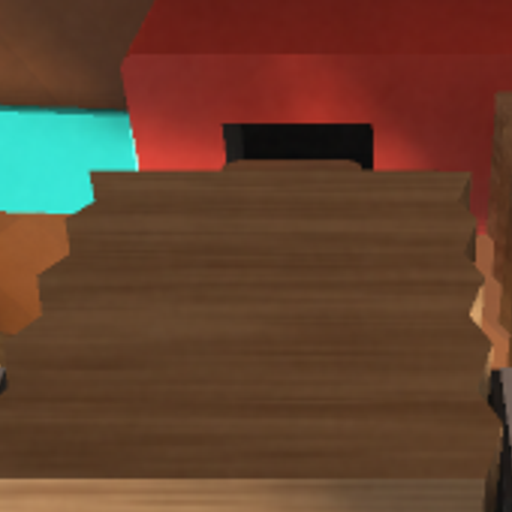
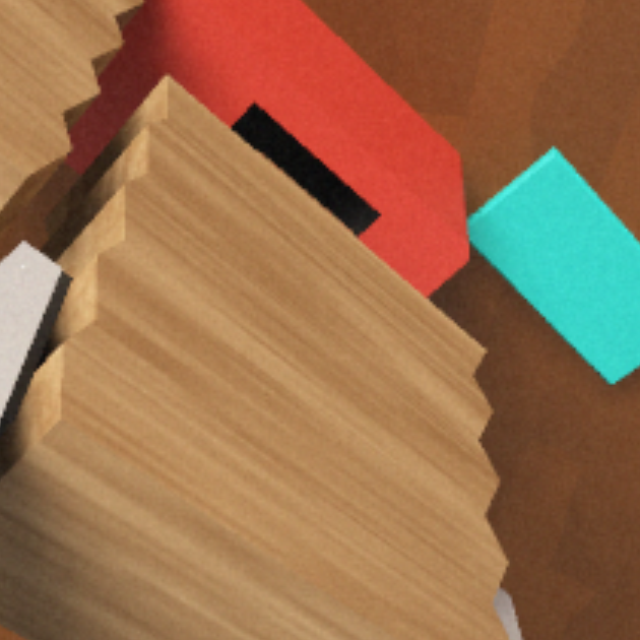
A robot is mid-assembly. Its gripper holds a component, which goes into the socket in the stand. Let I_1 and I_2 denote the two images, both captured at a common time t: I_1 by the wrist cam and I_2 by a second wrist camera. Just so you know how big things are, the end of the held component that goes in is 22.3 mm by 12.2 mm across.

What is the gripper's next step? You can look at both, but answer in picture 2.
It's lined up and straight, so push it straight in.
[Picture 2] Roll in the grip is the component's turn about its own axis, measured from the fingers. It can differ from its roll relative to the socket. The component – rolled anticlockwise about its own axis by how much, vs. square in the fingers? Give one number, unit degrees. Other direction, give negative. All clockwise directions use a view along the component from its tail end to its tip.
0.0
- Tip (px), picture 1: x=296, y=186
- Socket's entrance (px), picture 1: x=299, y=166
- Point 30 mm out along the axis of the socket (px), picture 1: x=286, y=256
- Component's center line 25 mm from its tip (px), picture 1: x=284, y=264
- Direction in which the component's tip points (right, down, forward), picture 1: [0.00, -0.67, 0.74]
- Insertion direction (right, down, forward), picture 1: [0.00, -0.67, 0.74]
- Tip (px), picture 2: x=286, y=214
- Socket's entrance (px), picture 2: x=286, y=194
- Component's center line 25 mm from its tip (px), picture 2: x=272, y=304
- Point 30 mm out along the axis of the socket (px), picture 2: x=270, y=298
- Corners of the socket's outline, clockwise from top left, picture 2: x=254, y=101, x=381, y=214, x=315, y=277, x=189, y=172
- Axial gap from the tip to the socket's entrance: 6.6 mm
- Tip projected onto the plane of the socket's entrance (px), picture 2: x=289, y=193
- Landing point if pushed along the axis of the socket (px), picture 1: x=299, y=168
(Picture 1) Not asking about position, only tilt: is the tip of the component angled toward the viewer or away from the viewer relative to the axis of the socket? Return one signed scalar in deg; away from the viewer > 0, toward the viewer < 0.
0.0
